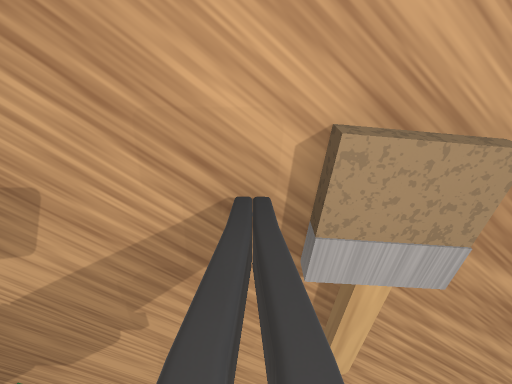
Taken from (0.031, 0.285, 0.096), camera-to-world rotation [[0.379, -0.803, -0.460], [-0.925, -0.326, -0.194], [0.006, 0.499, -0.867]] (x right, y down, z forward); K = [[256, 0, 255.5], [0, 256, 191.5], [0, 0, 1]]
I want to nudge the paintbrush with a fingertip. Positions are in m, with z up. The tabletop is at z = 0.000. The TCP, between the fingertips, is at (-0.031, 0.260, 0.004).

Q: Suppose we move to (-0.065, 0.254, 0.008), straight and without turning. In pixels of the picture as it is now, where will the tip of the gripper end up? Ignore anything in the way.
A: (238, 278)

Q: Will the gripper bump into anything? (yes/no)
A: no

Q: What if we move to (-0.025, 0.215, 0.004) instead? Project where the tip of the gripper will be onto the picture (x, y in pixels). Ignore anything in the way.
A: (347, 238)

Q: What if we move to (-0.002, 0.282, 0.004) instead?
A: (226, 143)
